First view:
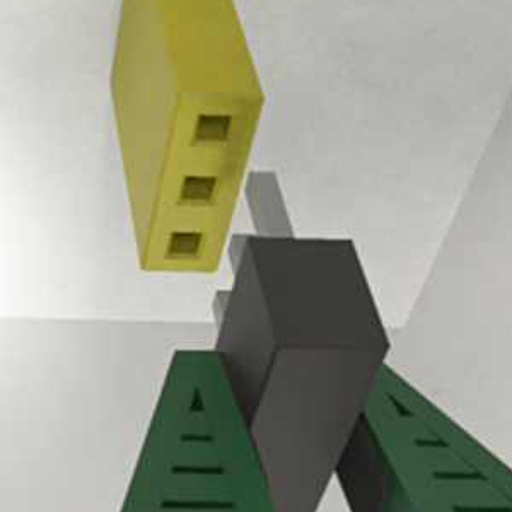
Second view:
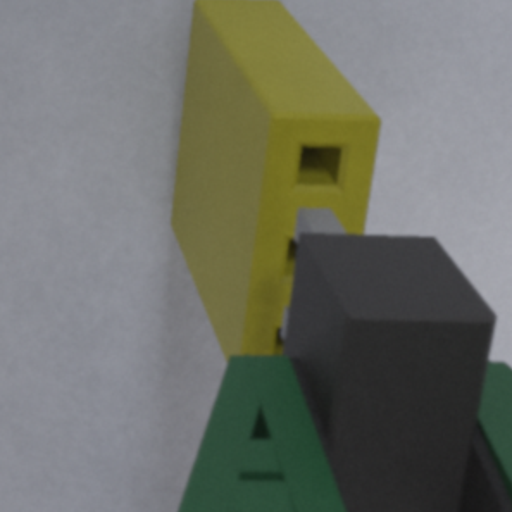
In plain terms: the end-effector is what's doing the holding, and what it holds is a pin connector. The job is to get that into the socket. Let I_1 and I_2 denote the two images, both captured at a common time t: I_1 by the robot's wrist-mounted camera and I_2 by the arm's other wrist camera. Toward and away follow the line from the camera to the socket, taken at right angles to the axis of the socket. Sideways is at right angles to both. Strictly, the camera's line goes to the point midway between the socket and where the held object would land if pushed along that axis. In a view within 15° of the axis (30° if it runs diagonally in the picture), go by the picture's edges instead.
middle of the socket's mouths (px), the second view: (307, 260)
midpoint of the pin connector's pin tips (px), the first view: (241, 242)
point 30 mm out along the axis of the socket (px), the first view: (251, 414)
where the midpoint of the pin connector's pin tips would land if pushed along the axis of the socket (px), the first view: (226, 184)
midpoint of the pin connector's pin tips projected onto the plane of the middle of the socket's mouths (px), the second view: (273, 271)
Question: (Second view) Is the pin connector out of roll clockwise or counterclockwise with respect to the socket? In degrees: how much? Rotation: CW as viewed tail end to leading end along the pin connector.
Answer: 0.0 deg
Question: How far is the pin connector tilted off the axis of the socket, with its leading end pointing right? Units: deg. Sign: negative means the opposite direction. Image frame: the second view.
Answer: 0.0
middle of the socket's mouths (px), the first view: (198, 191)
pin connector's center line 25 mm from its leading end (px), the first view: (294, 445)
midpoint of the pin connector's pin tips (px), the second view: (298, 320)
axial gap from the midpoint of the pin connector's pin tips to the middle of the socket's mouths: 9.0 mm
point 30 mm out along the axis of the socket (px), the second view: (417, 450)
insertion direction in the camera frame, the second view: [-0.02, -0.39, 0.92]
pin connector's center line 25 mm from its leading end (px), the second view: (391, 497)
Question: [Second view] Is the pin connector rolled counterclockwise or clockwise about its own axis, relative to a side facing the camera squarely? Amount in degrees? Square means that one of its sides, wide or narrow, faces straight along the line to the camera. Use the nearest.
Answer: clockwise, 31.5 deg
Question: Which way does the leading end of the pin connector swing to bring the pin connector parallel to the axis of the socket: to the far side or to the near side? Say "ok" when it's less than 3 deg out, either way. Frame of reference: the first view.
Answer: ok
